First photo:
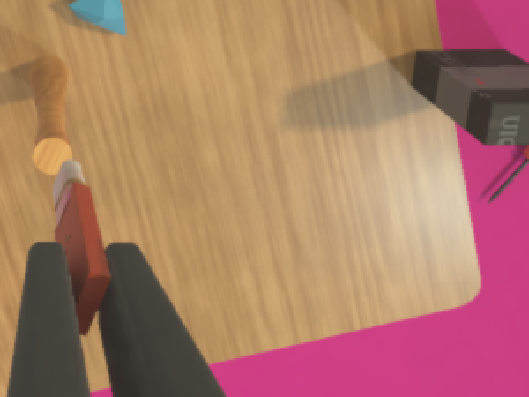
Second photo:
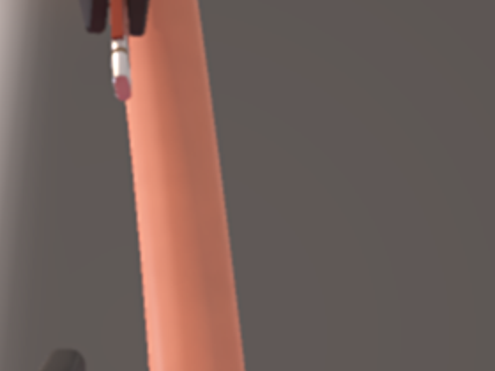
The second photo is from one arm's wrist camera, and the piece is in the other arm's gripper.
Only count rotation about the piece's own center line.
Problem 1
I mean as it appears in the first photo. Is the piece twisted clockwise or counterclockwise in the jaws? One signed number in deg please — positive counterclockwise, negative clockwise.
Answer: -17
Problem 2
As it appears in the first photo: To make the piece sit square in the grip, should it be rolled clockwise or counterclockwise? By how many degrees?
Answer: Counterclockwise, 17°
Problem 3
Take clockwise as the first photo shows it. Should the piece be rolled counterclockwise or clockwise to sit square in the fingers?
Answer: Counterclockwise
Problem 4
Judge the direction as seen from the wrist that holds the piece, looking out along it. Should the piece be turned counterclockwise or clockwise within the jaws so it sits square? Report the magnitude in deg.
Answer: Counterclockwise, 17°
